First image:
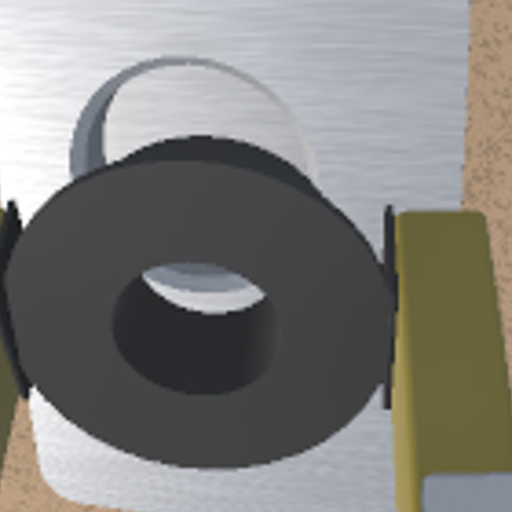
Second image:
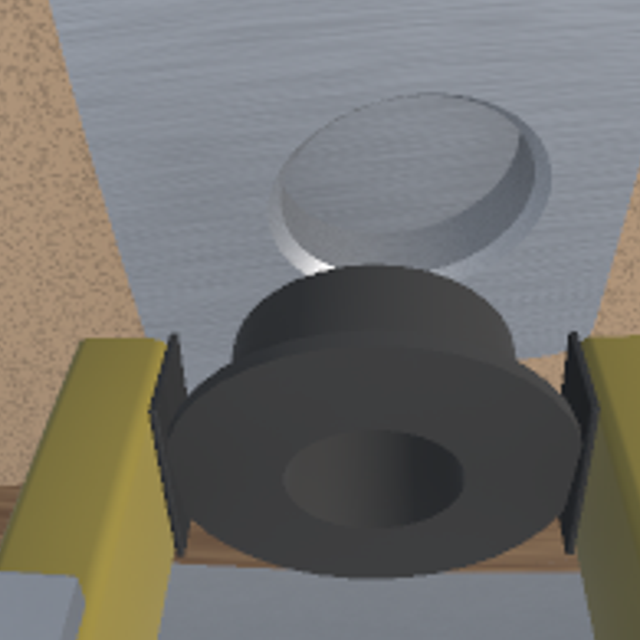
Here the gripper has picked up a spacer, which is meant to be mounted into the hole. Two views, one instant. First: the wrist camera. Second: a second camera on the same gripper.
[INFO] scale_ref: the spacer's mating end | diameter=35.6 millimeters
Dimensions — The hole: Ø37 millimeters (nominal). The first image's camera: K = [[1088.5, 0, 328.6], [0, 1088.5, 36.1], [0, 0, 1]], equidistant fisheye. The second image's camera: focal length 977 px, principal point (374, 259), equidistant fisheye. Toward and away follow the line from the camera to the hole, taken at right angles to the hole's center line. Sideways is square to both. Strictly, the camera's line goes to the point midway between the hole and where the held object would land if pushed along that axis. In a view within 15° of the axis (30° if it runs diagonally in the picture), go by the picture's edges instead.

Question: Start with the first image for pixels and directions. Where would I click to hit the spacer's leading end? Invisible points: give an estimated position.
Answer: (208, 251)
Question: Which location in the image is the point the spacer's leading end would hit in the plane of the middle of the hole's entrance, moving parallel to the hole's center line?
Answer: (247, 176)
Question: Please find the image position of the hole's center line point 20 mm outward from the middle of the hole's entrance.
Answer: (155, 236)
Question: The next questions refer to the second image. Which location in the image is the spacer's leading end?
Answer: (373, 366)
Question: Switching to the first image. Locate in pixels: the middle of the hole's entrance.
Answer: (191, 180)
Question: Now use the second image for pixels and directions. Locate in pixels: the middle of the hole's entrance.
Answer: (412, 204)
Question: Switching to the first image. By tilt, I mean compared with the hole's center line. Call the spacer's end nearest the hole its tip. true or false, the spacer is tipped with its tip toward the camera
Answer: true
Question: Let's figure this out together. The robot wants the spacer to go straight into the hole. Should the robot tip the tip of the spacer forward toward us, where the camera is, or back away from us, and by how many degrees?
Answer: Back away from us, 2 degrees.
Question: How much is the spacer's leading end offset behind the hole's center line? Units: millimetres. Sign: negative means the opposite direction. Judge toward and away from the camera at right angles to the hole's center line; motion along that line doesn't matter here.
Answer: -6
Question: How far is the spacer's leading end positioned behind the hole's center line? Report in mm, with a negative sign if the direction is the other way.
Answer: -6
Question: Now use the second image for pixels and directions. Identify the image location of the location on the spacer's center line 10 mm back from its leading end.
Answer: (374, 430)
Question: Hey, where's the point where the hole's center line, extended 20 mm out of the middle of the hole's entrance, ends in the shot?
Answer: (438, 317)
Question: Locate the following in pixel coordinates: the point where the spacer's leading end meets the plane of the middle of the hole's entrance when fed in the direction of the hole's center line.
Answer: (348, 217)
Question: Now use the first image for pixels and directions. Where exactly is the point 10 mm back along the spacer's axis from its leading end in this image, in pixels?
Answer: (201, 295)
